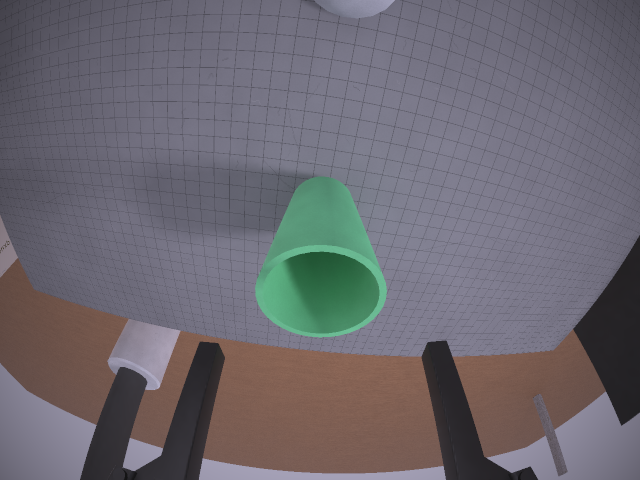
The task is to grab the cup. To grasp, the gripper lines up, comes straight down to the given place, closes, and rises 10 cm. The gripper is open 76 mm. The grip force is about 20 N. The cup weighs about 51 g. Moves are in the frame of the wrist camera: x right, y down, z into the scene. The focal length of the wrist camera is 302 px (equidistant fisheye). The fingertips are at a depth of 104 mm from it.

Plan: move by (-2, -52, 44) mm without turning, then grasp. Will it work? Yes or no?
No
